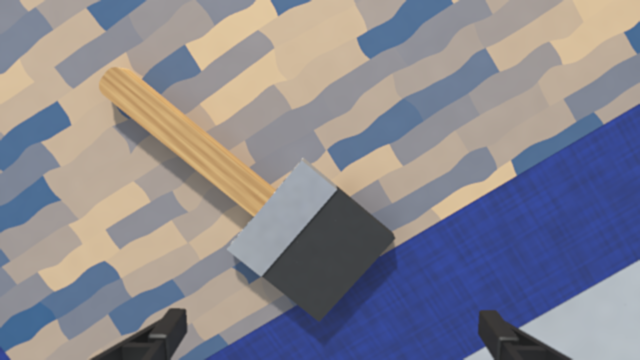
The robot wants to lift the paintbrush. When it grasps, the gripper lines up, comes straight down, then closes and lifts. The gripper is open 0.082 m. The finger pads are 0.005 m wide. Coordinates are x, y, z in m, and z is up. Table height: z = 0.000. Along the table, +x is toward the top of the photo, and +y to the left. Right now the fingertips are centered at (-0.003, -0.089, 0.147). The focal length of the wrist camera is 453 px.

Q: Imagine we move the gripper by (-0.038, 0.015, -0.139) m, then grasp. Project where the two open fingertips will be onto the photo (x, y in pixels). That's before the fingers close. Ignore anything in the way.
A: (238, 267) and (374, 267)

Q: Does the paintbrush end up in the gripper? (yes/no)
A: no
